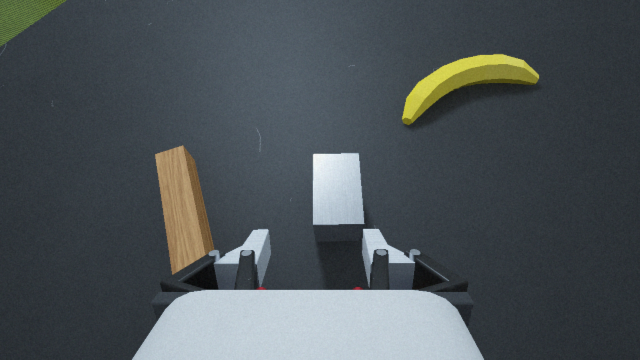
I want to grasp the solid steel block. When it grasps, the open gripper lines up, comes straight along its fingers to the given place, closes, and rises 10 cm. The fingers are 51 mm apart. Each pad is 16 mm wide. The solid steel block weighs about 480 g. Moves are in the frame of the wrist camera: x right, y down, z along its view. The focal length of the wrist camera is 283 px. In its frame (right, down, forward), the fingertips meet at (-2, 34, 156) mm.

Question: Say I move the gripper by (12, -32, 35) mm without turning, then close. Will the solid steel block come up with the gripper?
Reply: Yes.

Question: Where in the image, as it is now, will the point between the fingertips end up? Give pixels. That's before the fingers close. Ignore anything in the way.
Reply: (334, 183)

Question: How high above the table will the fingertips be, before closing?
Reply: 36 mm
